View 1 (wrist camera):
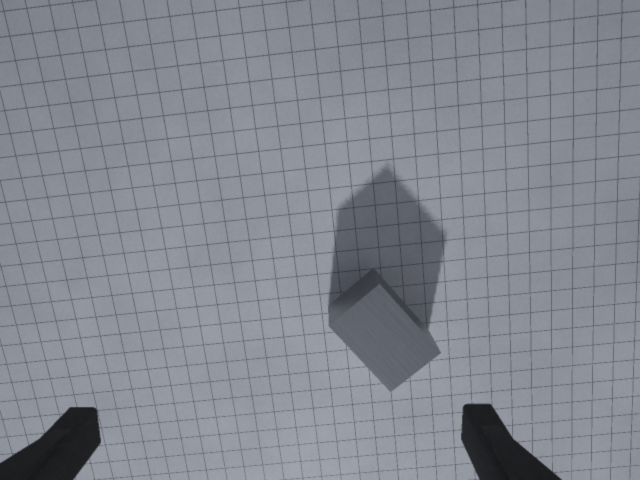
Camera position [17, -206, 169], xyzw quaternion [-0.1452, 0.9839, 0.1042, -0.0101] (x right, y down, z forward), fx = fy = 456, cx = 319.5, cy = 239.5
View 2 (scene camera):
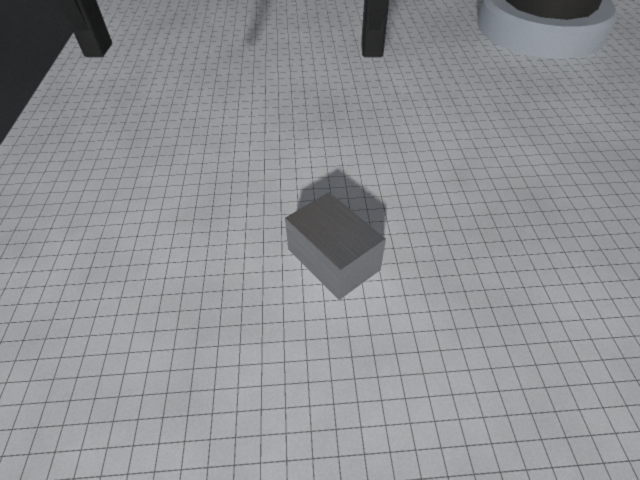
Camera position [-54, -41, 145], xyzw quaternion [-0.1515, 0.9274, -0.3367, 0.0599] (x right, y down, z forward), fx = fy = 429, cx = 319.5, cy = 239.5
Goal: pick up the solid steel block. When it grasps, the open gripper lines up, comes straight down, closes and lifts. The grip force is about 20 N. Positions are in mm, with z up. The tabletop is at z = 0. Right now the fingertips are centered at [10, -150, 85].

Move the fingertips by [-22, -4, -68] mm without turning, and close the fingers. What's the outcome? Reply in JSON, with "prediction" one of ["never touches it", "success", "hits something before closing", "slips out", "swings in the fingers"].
{"prediction": "slips out"}

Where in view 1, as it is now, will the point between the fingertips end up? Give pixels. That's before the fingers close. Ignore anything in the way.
[361, 314]

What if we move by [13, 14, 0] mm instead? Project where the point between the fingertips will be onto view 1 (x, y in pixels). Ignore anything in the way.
[199, 465]

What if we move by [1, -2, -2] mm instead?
[278, 406]

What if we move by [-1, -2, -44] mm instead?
[300, 329]
